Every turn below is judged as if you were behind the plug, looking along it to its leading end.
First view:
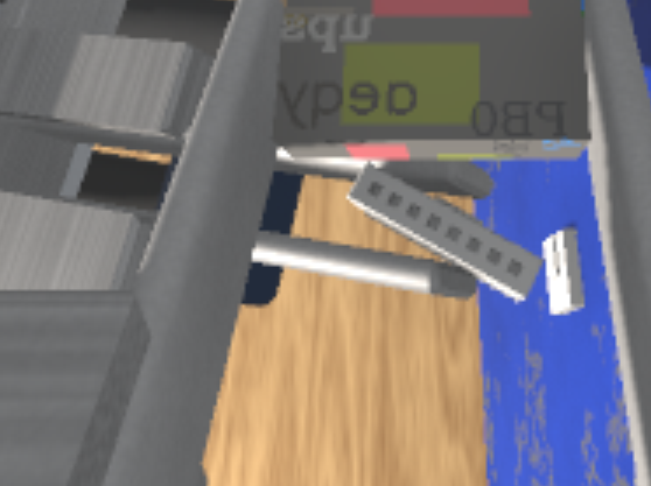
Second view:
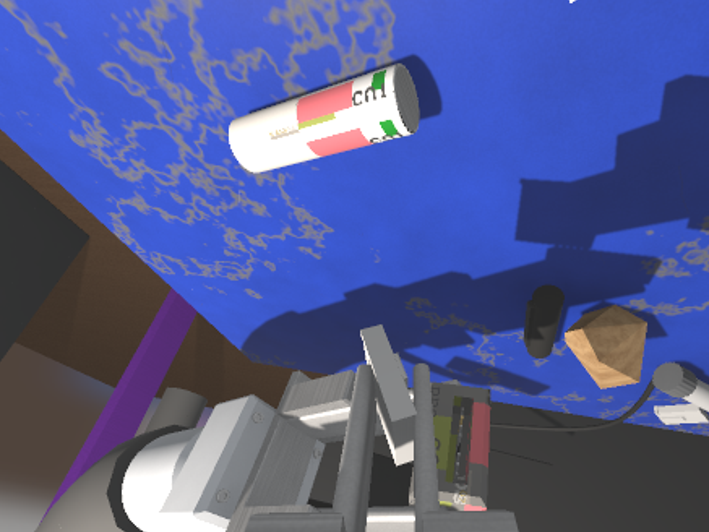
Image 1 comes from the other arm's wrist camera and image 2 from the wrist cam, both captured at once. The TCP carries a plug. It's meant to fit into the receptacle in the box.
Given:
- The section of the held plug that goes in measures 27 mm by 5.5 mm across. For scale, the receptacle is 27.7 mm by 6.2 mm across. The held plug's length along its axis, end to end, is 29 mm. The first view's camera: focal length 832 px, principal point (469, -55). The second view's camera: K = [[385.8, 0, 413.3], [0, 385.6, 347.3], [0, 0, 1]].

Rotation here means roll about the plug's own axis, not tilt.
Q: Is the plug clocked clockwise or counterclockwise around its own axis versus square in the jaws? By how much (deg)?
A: counterclockwise, 18.5°
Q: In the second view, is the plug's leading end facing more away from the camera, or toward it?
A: away
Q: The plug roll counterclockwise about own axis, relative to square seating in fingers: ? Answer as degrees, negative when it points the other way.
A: 18.5
